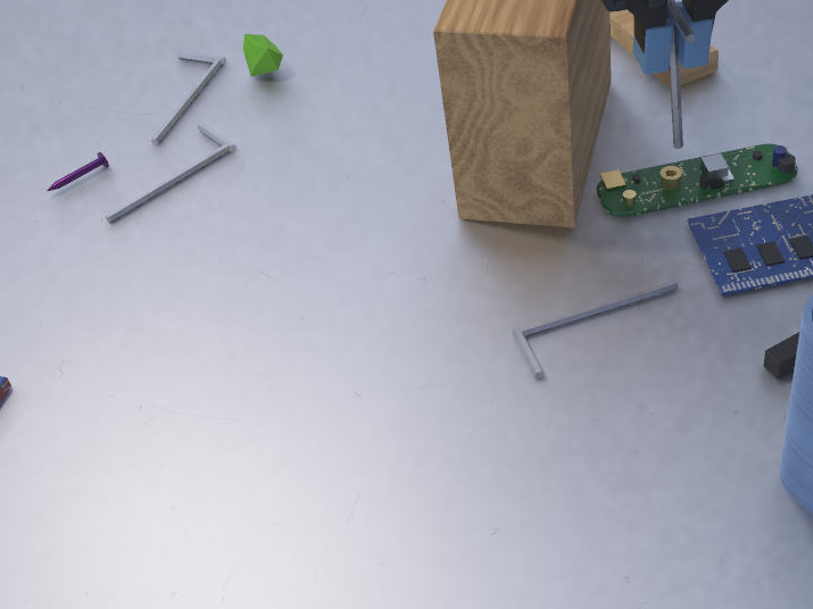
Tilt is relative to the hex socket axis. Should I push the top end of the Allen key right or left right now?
Right

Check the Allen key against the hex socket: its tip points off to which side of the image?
Right

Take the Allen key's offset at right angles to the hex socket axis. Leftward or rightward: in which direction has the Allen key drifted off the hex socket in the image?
Rightward

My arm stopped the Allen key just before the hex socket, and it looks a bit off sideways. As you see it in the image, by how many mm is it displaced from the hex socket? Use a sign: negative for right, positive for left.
-2.7 mm

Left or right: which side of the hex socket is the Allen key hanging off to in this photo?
right
